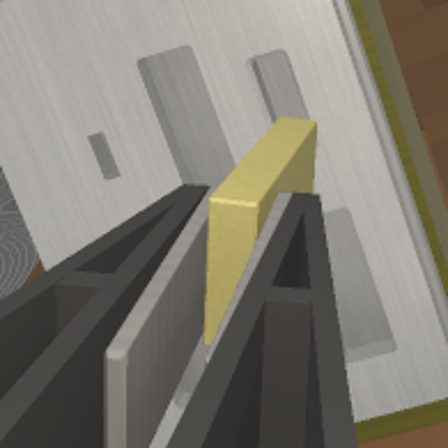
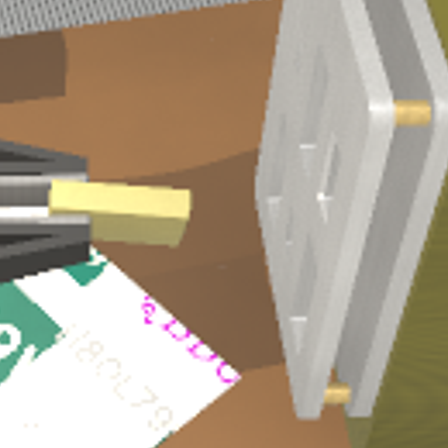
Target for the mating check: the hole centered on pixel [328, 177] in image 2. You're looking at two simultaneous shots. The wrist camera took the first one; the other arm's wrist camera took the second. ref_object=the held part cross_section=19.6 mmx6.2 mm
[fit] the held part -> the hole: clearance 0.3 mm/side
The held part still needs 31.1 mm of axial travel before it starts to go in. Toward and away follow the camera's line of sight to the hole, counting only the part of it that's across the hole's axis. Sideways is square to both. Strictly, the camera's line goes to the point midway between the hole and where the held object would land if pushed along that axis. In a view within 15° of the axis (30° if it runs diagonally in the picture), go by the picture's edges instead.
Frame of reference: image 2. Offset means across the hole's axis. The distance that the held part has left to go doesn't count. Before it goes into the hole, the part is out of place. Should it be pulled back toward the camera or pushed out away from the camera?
Pushed out
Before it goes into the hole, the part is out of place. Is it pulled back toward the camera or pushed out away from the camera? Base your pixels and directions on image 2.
Pulled back
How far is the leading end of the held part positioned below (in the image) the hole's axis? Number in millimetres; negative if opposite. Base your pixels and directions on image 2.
8
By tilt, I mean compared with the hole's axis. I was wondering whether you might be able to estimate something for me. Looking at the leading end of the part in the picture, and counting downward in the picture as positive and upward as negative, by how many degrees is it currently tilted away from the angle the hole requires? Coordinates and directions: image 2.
+6°
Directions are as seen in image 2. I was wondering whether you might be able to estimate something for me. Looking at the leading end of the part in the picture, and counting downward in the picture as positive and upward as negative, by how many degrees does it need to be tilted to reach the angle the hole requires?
-6°
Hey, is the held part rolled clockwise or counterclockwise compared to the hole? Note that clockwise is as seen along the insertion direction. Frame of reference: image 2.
clockwise
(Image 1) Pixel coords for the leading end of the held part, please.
(295, 176)
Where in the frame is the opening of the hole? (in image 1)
(282, 104)
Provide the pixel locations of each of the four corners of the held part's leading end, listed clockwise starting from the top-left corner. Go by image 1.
(279, 115), (318, 120), (311, 236), (273, 231)
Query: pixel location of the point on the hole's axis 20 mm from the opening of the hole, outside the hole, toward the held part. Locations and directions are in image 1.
(258, 146)
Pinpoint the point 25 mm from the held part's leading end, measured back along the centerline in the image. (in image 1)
(239, 261)
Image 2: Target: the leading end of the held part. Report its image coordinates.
(184, 218)
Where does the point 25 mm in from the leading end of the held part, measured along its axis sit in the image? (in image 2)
(65, 209)
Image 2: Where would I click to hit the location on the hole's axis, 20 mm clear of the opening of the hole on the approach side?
(234, 180)
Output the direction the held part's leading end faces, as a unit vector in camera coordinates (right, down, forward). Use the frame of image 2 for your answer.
[1.00, 0.07, -0.05]
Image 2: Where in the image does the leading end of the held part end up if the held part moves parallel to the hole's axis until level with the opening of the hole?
(334, 214)
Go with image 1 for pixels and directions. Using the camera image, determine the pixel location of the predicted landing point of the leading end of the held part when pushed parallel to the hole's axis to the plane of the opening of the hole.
(324, 105)
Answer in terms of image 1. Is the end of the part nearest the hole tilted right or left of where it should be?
right
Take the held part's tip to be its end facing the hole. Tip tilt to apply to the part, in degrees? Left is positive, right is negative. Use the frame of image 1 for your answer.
+6°
